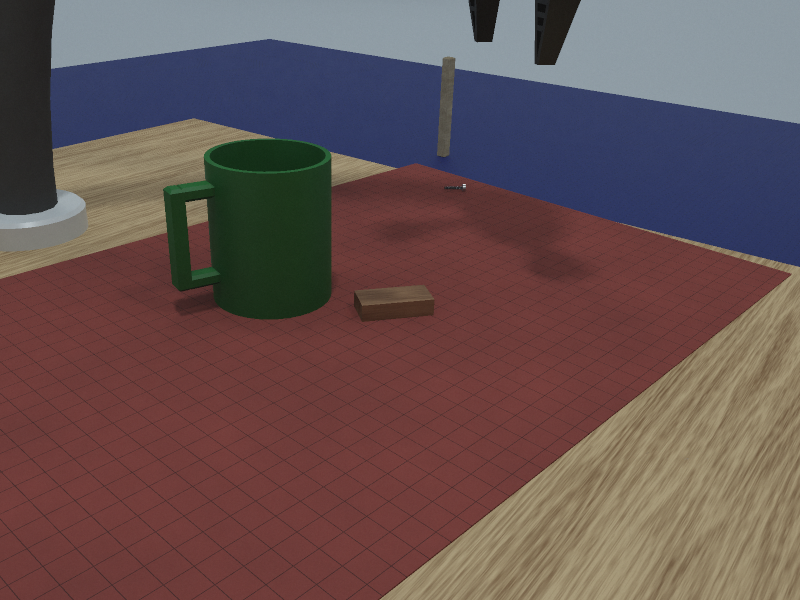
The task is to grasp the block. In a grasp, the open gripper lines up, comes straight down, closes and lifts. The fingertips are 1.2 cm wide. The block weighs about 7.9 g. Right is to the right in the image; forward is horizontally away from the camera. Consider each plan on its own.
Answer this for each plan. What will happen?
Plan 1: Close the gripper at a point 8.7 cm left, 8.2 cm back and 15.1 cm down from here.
It's held firmly, and lifts cleanly.
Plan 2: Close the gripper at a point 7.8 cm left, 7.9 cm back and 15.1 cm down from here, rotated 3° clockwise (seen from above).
It's held firmly, and lifts cleanly.
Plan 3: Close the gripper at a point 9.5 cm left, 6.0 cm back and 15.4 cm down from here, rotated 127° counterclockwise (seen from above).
A finger hits the mug on the way in.
